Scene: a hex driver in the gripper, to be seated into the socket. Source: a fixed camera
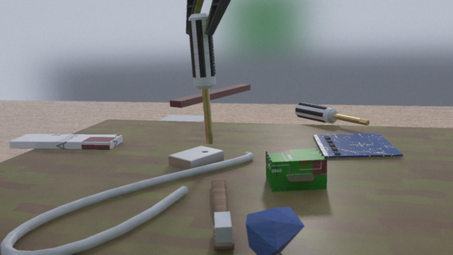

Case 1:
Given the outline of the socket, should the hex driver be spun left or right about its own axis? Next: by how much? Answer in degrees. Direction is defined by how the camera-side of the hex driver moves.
Unclear from this view: somewhere between 52° left and 12° right. I'd look again from closer, or from another side.

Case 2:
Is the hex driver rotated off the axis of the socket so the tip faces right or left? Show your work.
Tip at [209, 143]
50 mm back along its center line: [205, 86]
If it were straight, that would be at [207, 86]
The difference has a component of 2.2 px left
At about 1.19 px/mm, that's 2.2 / 1.19 = 1.8 mm
Its tail end leans asin(1.8 / 50) = 2° that way, so its tip points right
Answer: right

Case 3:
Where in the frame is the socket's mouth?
[204, 151]

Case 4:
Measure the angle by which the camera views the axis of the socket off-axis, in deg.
75°

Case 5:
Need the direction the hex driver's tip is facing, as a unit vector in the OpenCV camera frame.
[0.07, 0.98, 0.19]

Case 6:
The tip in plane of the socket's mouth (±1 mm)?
no

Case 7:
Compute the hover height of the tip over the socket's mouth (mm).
9.0 mm

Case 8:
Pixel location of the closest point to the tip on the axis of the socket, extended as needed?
[204, 141]

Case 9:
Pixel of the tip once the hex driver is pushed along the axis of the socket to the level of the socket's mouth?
[210, 153]
